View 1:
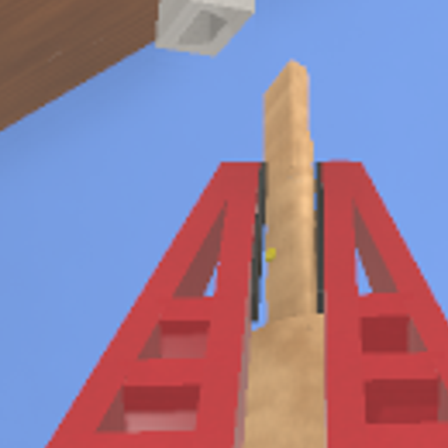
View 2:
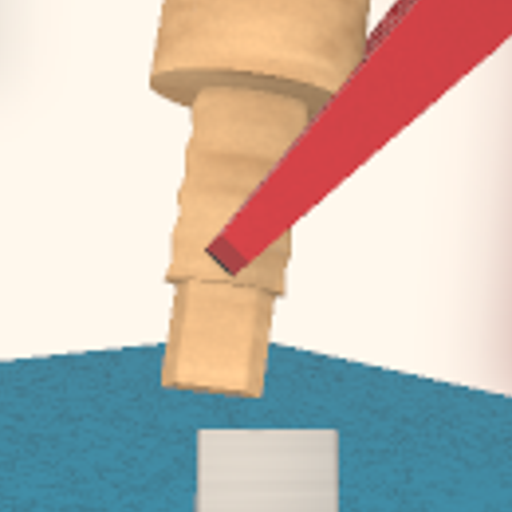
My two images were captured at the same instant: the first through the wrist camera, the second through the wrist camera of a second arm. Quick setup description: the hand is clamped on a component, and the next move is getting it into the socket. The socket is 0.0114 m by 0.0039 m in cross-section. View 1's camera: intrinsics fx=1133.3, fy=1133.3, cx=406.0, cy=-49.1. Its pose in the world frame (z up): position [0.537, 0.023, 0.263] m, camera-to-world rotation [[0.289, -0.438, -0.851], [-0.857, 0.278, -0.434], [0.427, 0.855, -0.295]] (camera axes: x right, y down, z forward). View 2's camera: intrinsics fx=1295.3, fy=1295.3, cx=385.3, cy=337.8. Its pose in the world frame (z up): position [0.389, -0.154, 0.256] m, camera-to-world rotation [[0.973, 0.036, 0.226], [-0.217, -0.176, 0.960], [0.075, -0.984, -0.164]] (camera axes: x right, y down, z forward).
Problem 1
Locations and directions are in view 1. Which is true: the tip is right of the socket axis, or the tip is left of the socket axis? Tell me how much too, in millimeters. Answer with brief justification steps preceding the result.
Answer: Tip at [287, 79], socket at [203, 30]
Gap along the axis ≈ 2.3 mm
Pushed straight in, it lands at [287, 62]
Its miss has a component of 86.2 px right
Scale that way ≈ 8.08 px/mm
Offset = 86.2 / 8.08 = 10.7 mm
So: right, 10.7 mm

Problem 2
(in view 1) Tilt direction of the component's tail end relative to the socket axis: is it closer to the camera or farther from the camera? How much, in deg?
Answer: closer, 7°

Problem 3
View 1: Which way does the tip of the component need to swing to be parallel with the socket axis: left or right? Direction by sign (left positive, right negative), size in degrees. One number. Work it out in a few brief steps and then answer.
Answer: Tip at [287, 79]
30 mm back along its center line: [291, 314]
If it were straight, that would be at [277, 322]
The difference has a component of 12.3 px right
At about 8.73 px/mm, that's 12.3 / 8.73 = 1.4 mm
Its tail end leans asin(1.4 / 30) = 3° that way, so its tip points left
So: -3

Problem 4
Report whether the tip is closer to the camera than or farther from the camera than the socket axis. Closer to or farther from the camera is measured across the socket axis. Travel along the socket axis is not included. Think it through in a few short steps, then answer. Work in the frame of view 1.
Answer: View 1: tip at [287, 79], socket at [203, 30]
View 2: tip at [210, 389], socket at [268, 436]
Let g be the gap along the axis, d the offset away from view 1's camera, and s the offset to the right in view 1
s ≈ 10.7 mm
In view 1 it looks 5.6 mm out along the axis: 0.92 g + 0.39 d - 0.02 s = 5.6
In view 2 it looks -5.9 mm across the axis (right is positive): -0.96 d + 0.29 s = -5.9
Solving: g = 2.3 mm, d = 9.4 mm
So: farther
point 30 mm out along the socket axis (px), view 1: [183, 284]
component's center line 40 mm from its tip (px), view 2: [261, 43]
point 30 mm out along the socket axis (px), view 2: [267, 188]
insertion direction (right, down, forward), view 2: [0.03, 0.96, -0.27]
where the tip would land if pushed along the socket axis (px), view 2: [209, 411]

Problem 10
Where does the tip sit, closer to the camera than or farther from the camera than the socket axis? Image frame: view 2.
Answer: closer

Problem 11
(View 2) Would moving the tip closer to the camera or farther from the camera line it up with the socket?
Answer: farther
